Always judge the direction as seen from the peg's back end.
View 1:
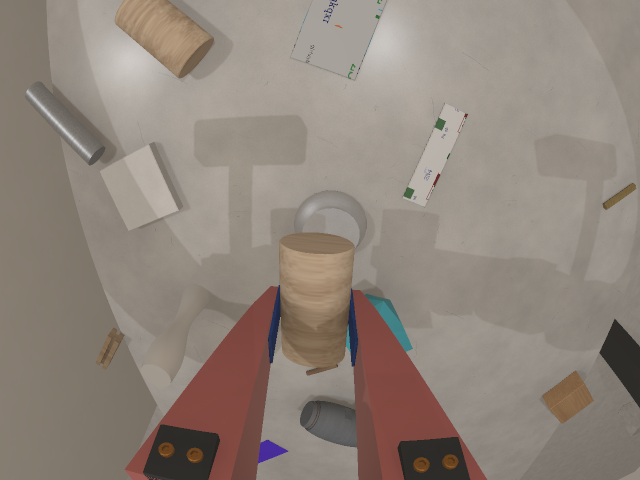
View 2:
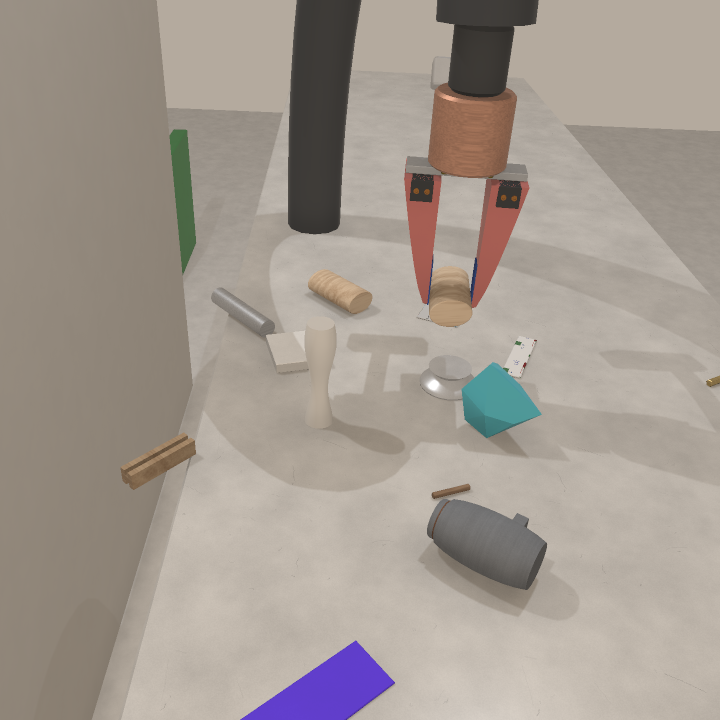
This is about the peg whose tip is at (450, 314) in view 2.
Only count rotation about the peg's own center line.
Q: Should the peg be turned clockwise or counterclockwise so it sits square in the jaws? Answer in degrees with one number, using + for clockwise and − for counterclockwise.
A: -9
